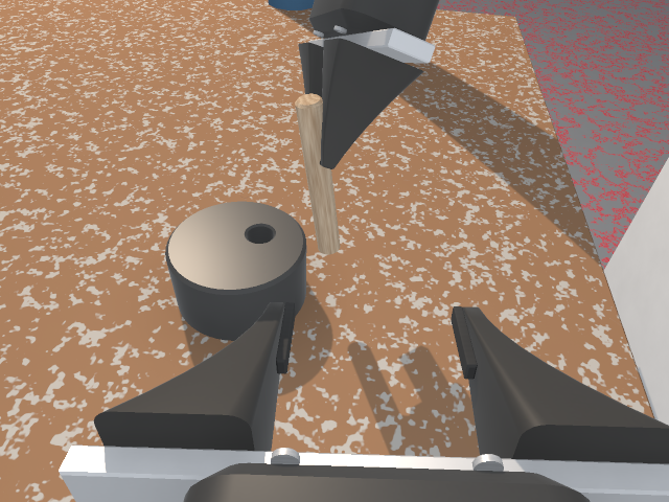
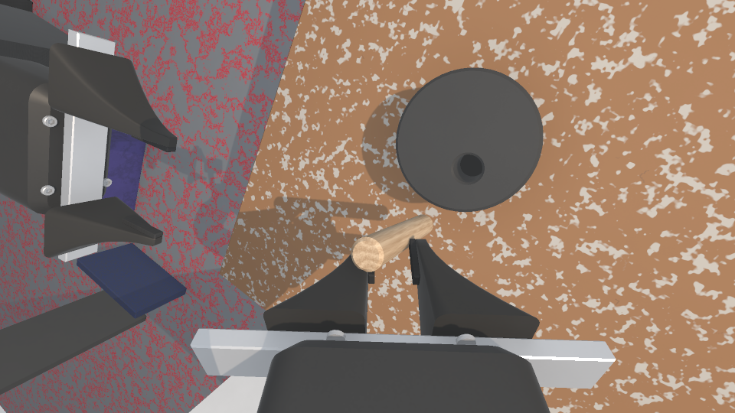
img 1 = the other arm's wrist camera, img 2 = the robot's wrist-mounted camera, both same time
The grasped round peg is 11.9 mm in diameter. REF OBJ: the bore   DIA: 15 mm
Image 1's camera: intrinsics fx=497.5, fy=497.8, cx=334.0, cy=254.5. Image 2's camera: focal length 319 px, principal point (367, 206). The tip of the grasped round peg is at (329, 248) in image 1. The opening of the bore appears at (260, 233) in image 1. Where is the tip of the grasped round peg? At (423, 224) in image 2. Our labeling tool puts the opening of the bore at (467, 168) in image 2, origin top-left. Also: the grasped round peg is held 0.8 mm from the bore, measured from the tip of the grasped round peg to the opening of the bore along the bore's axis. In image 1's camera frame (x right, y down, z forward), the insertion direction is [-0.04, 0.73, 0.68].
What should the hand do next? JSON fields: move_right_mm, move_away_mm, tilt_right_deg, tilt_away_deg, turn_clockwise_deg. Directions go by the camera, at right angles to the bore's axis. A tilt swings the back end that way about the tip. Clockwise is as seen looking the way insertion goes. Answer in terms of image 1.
{"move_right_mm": -37.3, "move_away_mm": 14.2, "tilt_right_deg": 8, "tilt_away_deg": 1, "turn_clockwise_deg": 0}
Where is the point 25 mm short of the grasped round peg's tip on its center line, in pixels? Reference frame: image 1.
(324, 212)
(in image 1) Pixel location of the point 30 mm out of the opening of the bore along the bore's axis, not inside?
(256, 188)
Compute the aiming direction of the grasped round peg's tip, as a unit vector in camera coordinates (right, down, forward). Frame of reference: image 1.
[0.09, 0.71, 0.70]
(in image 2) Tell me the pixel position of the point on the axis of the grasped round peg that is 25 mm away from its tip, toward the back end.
(412, 230)
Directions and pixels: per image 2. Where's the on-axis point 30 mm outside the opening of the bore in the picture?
(460, 175)
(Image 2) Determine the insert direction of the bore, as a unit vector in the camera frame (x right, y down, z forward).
[0.39, -0.20, 0.90]
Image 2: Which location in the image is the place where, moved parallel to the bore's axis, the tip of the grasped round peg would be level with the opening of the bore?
(423, 224)
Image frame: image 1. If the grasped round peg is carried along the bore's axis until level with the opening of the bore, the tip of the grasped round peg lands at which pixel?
(329, 249)
